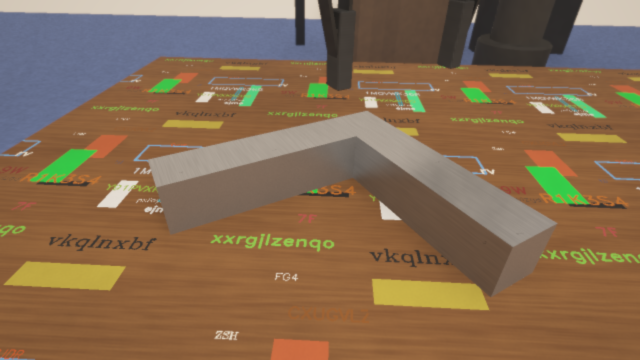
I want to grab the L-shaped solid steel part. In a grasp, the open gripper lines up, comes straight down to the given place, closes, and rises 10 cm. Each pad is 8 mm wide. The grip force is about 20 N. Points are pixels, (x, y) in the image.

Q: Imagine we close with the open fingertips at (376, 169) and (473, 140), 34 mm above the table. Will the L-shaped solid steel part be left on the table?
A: Yes.
